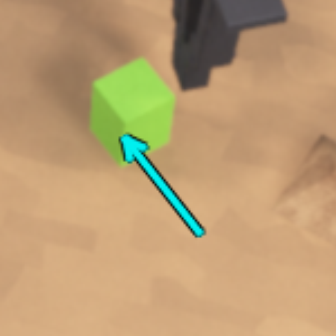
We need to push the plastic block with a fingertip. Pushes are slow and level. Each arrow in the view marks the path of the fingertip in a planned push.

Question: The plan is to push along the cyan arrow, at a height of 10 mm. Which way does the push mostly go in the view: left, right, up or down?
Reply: up

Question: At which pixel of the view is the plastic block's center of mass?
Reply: [131, 113]

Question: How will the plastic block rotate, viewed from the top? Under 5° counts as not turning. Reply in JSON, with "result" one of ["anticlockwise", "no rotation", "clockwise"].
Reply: {"result": "clockwise"}
